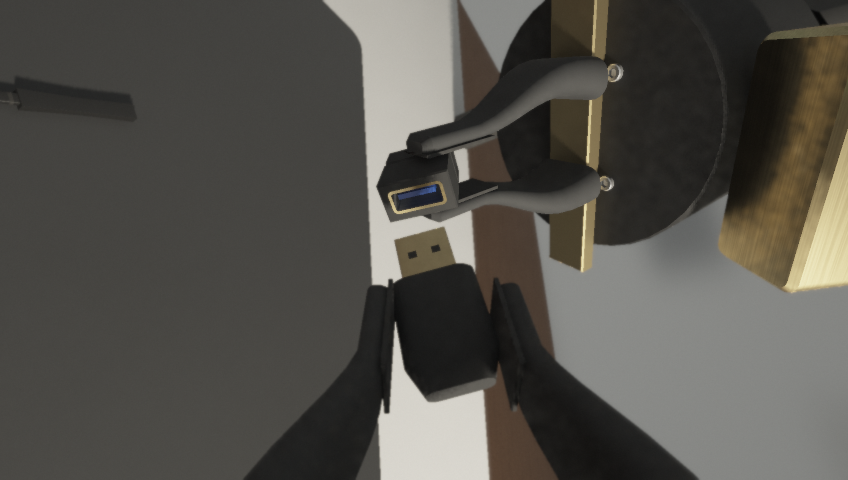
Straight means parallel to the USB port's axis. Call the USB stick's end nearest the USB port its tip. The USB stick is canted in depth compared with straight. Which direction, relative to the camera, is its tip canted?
Toward the camera

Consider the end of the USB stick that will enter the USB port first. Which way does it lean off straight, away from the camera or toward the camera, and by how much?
Toward the camera, 15°

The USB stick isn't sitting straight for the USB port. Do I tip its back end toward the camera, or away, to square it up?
Toward

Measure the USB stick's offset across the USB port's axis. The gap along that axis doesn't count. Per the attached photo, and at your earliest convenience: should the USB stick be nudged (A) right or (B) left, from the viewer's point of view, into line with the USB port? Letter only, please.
B

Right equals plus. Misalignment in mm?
2 mm

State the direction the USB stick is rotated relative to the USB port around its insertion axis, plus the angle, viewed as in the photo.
clockwise, 6°

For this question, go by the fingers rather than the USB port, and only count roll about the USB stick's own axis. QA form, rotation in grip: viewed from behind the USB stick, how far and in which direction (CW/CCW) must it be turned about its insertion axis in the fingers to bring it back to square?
10° CW

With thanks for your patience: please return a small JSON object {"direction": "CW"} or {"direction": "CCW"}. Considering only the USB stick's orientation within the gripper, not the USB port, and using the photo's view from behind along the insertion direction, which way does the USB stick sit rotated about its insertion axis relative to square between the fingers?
{"direction": "CCW"}

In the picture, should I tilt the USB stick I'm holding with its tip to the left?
No

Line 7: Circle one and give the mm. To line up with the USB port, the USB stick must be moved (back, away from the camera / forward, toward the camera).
Forward, toward the camera, 5 mm

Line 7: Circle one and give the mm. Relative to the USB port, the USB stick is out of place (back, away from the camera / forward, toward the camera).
Back, away from the camera, 5 mm
